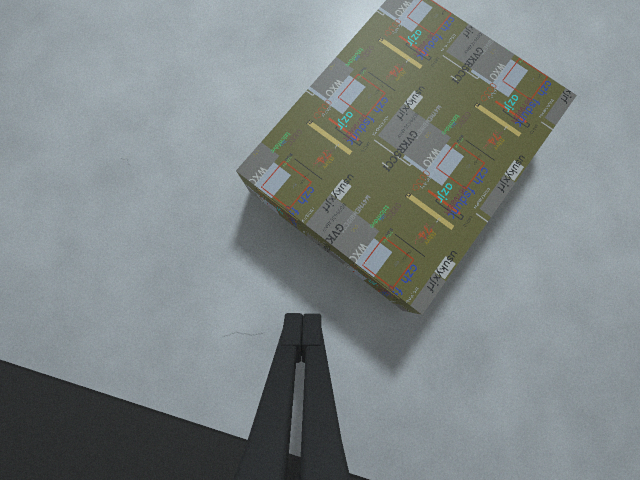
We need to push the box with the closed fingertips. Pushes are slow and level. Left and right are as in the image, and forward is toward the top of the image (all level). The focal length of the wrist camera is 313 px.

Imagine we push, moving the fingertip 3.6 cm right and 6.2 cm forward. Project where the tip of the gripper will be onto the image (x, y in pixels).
[374, 198]

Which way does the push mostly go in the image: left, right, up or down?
up

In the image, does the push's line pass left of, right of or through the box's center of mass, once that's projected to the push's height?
Through it

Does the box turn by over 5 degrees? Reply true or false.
false
